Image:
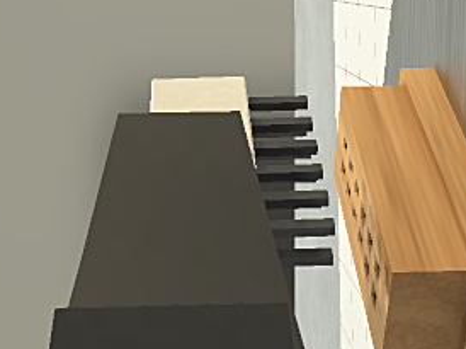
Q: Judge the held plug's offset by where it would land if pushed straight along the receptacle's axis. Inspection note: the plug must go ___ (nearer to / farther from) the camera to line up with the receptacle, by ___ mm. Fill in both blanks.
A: Farther from, 12.1 mm
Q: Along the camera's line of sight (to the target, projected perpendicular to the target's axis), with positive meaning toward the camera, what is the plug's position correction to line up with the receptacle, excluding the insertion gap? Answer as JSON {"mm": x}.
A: {"mm": -12.1}
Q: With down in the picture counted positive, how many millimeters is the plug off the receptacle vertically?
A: -6.0 mm
